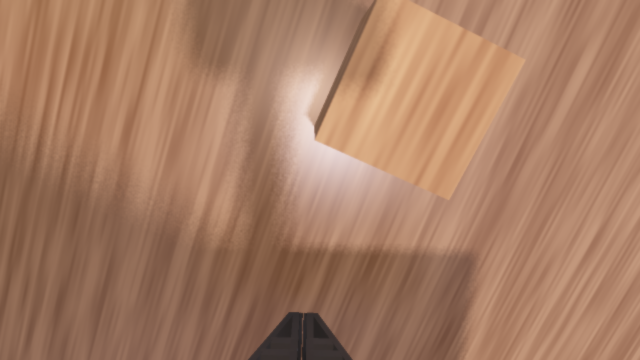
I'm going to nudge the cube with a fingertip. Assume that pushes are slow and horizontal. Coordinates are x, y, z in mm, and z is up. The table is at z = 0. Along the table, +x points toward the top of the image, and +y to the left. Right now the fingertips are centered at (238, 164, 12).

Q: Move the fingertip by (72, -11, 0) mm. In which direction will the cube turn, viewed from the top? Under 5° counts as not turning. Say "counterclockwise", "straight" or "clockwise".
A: clockwise

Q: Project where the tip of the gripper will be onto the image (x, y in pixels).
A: (335, 113)

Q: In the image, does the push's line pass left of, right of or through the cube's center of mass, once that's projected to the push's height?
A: Left of it

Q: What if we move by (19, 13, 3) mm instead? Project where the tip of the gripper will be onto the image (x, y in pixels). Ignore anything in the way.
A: (261, 277)

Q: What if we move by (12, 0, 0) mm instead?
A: (302, 290)

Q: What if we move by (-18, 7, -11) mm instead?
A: (287, 346)
